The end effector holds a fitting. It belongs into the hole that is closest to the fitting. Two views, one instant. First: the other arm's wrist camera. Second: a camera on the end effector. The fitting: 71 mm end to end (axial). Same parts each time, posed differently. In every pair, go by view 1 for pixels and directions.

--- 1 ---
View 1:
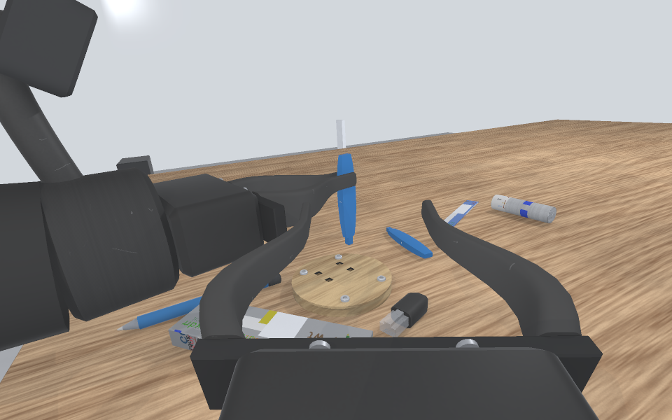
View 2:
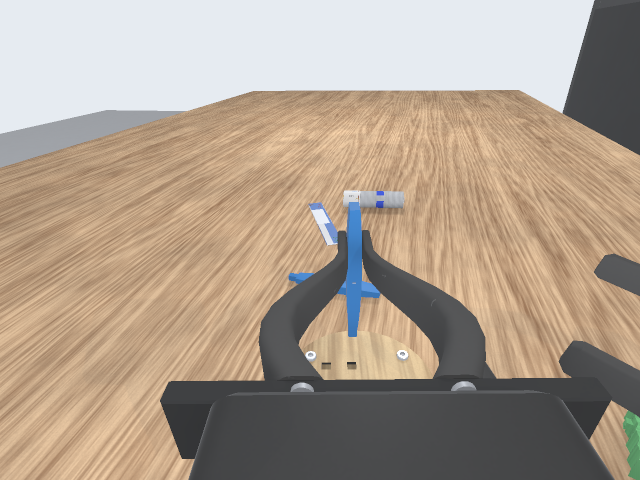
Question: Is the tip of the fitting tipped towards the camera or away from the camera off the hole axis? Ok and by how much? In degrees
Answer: 0°
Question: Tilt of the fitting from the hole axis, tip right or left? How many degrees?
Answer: 0°
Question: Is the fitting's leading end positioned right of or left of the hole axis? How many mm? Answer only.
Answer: 0.0 mm
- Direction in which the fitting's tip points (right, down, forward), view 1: [0.06, 0.94, 0.33]

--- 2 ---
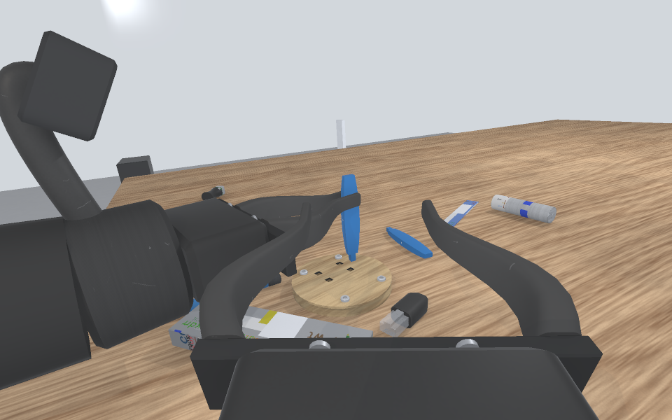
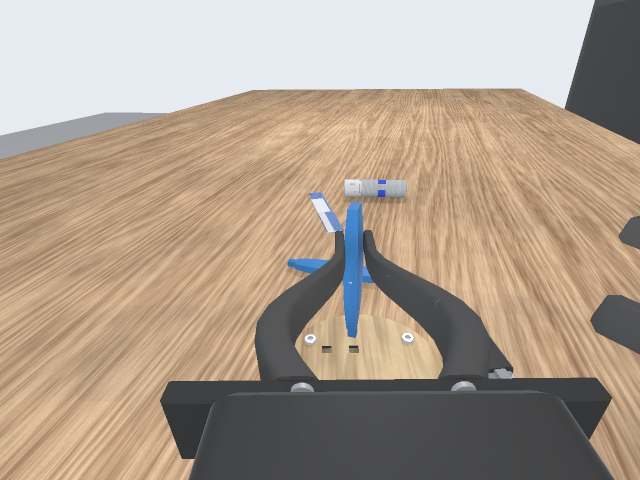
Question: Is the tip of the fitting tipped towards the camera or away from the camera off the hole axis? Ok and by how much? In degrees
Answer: 0°
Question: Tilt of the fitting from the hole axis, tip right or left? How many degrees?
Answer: 0°
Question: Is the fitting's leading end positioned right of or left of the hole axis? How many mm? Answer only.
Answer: 2.0 mm right
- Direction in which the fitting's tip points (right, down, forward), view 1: [0.06, 0.94, 0.33]
